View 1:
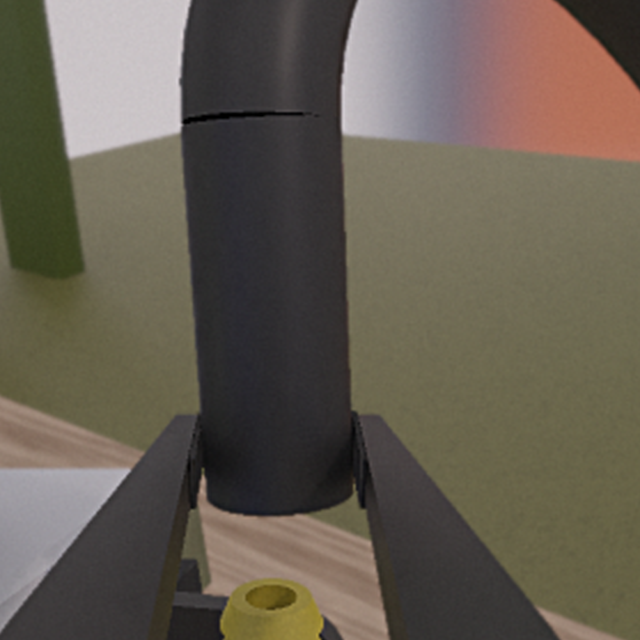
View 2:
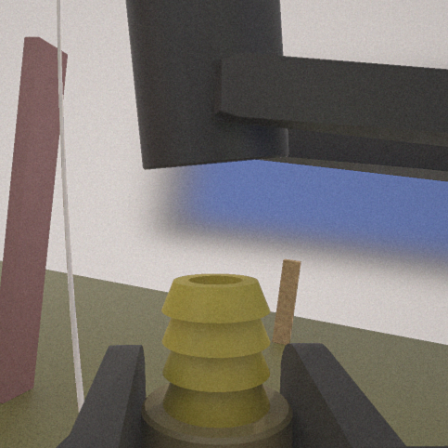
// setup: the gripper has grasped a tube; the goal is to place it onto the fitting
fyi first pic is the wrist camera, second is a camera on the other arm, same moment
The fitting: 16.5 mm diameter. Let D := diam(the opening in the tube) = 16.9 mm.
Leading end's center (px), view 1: (280, 494)
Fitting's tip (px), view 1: (271, 596)
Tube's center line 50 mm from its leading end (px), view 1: (262, 146)
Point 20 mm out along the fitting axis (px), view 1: (269, 478)
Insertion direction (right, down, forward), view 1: [0.01, 0.94, 0.35]
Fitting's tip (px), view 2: (215, 279)
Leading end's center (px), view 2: (215, 163)
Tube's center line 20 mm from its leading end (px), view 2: (204, 26)
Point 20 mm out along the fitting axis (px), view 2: (214, 146)
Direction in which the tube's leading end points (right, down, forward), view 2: [0.09, 0.99, 0.14]
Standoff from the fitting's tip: 17.7 mm
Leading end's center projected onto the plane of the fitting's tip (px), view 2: (215, 278)
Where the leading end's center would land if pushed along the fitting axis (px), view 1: (281, 599)

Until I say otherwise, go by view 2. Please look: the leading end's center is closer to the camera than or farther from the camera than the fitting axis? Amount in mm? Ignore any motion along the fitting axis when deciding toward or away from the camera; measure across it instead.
Farther, 1.8 mm

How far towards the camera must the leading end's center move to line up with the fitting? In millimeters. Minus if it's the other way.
+1.8

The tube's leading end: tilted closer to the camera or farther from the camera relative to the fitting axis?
Farther

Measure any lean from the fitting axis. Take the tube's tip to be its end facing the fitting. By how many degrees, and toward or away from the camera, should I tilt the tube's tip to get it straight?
5 degrees, toward the camera.

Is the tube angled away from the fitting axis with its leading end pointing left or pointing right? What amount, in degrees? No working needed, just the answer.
Right, 4 degrees

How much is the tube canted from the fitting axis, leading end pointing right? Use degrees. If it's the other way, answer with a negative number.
+4
